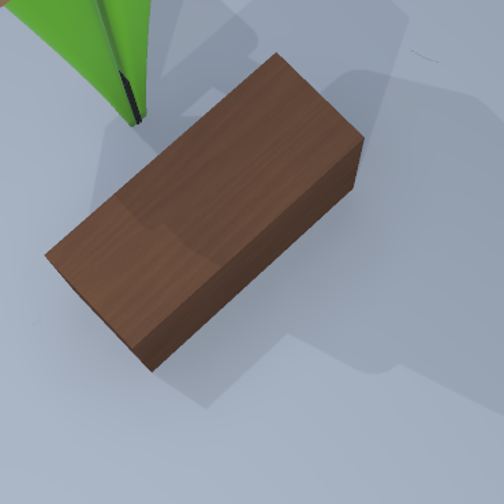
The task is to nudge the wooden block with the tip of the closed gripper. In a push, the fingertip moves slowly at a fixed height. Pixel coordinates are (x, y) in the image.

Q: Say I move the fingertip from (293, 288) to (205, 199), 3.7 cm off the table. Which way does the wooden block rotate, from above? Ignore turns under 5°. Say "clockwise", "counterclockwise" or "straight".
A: straight
